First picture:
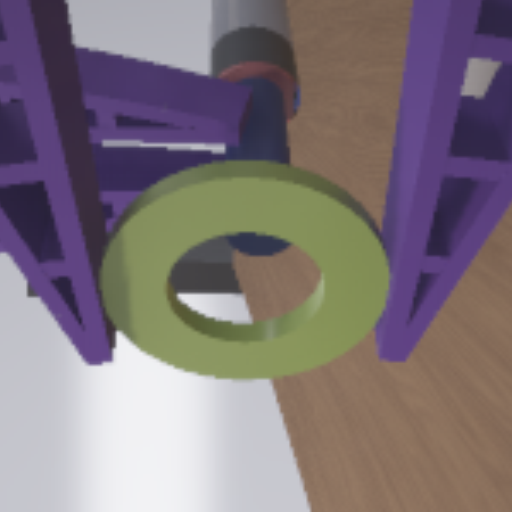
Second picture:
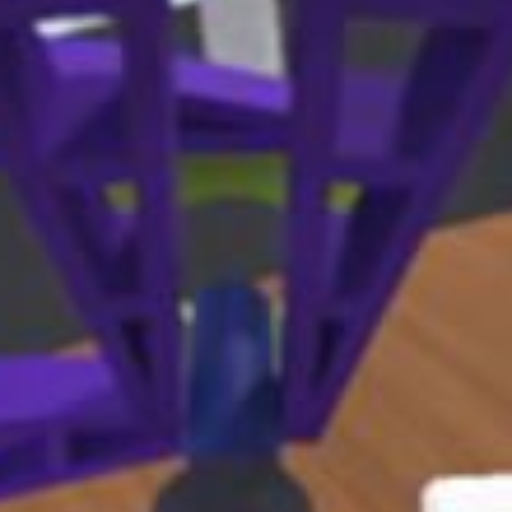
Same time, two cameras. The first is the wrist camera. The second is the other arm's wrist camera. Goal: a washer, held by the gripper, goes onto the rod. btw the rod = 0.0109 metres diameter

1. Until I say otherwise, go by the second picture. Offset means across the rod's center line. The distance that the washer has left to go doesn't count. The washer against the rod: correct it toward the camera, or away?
away
